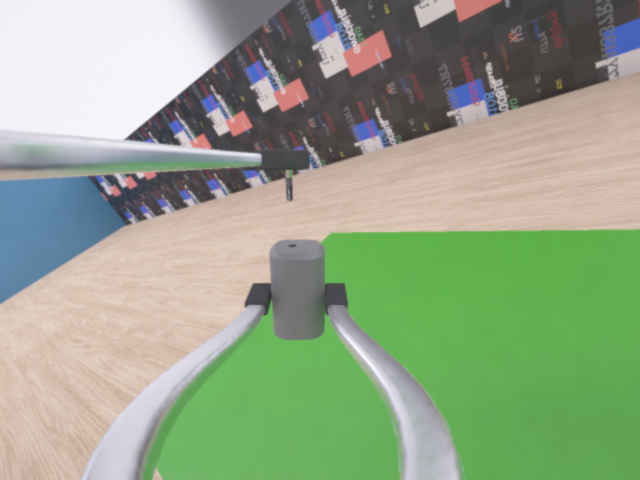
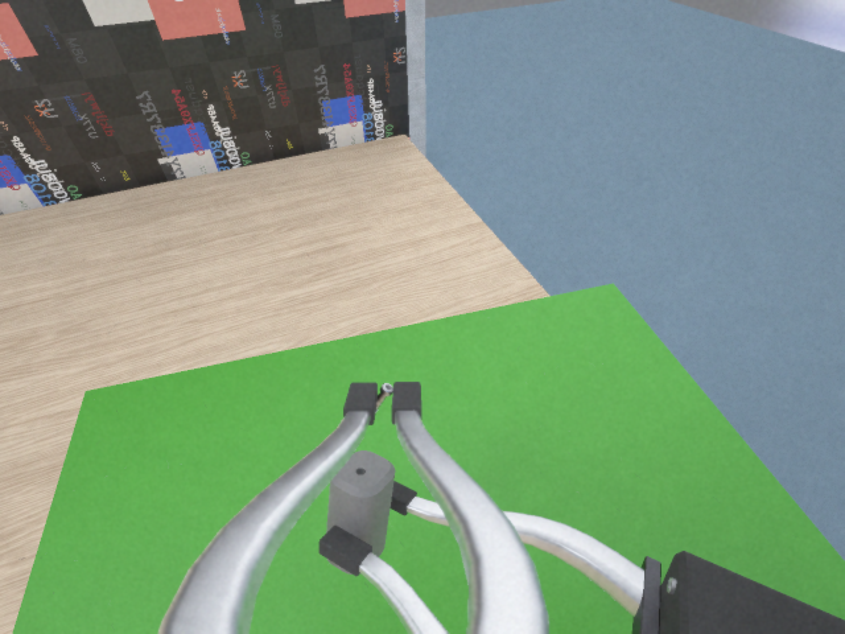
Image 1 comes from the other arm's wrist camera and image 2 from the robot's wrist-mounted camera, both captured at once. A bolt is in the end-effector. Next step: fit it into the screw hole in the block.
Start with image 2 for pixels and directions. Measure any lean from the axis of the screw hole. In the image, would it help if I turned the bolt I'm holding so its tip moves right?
Yes
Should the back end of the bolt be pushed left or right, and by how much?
Left, 21°
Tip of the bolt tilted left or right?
Left
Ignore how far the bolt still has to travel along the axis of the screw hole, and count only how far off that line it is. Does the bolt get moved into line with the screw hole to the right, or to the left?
right
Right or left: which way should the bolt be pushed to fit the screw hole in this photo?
It should be pushed to the right.
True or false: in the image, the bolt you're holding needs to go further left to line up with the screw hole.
False
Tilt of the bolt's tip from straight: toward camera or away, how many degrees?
Away, 11°
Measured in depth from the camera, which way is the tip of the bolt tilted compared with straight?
Away from the camera
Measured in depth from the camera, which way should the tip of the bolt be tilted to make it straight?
Toward the camera
